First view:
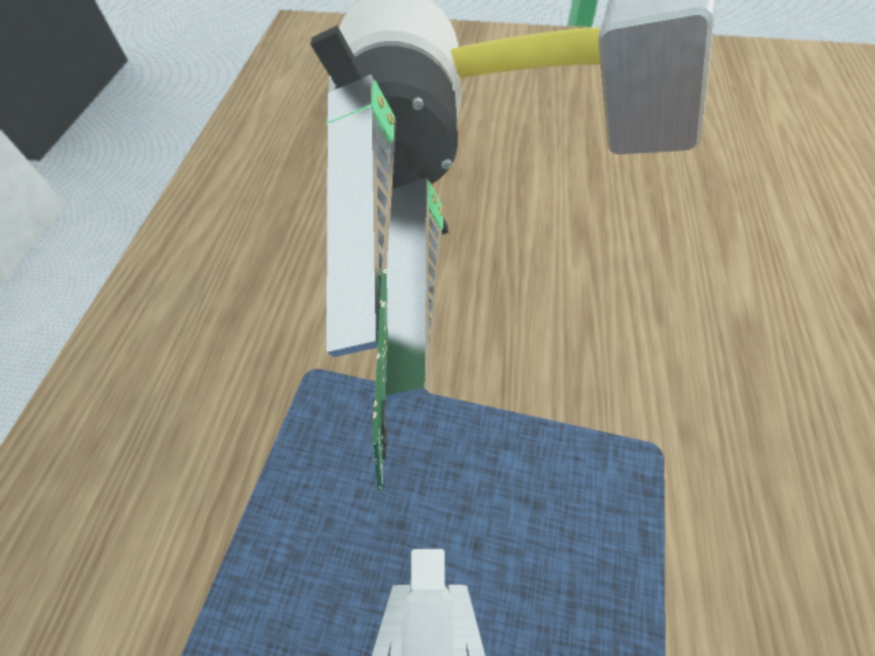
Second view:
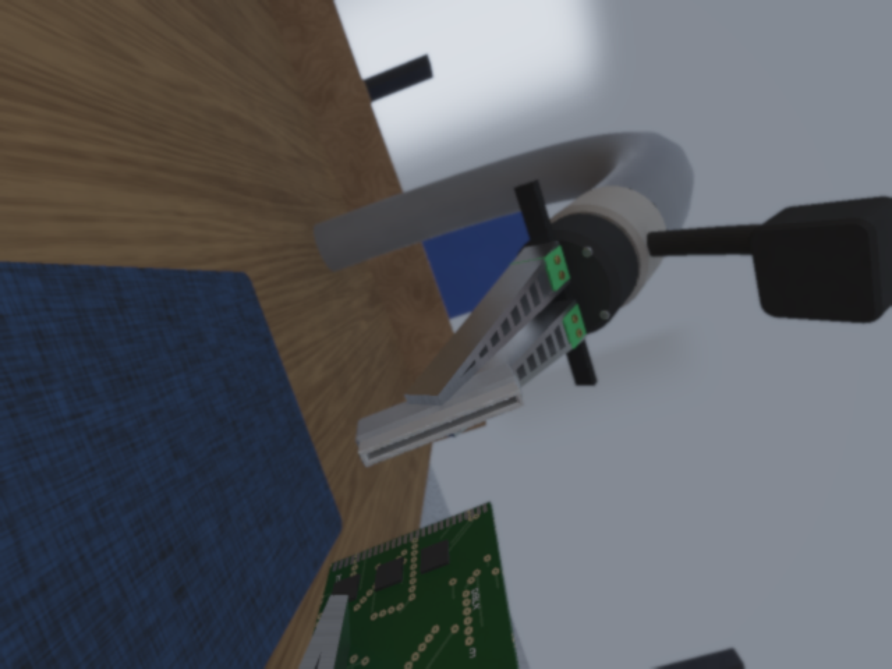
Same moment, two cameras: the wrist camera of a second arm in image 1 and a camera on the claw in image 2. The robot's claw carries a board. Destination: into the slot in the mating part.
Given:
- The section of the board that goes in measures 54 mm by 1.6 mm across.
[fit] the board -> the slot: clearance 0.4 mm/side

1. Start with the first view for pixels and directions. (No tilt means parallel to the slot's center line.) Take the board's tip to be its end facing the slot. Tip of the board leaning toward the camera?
Yes
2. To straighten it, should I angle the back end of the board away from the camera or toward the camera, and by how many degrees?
Toward the camera, 6 degrees
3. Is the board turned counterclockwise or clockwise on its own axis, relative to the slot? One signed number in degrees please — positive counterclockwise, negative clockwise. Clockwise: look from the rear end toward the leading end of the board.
5
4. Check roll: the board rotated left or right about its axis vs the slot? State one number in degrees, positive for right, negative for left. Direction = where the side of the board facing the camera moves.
5
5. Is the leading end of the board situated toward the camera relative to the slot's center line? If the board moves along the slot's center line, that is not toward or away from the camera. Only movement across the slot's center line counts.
No
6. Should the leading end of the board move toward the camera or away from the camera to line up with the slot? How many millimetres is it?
20.4 mm toward
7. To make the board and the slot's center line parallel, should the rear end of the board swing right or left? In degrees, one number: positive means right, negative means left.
1
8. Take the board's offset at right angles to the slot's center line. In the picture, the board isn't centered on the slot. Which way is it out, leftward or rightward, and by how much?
Leftward, 15.3 mm
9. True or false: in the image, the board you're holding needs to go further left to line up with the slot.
False
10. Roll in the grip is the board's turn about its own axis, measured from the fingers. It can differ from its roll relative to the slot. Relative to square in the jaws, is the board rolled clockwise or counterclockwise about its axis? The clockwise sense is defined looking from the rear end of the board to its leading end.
Counterclockwise
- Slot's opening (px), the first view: (430, 552)
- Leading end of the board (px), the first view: (377, 470)
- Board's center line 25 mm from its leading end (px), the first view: (381, 395)
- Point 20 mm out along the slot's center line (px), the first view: (430, 471)
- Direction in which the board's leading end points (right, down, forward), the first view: [0.02, 0.85, -0.53]
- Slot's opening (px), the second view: (441, 429)
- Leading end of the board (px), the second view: (409, 534)
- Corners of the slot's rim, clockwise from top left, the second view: (365, 455), (515, 397), (517, 402), (368, 461)
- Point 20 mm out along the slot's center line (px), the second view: (448, 460)
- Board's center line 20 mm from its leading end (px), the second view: (406, 588)
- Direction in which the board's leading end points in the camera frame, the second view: [-0.02, -0.34, 0.94]
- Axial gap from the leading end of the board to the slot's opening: 23.7 mm
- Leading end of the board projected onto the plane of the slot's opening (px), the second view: (407, 488)
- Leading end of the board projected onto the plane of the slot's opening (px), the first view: (373, 554)
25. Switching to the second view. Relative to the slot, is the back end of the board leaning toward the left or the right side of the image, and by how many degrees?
Toward the left side, 5 degrees
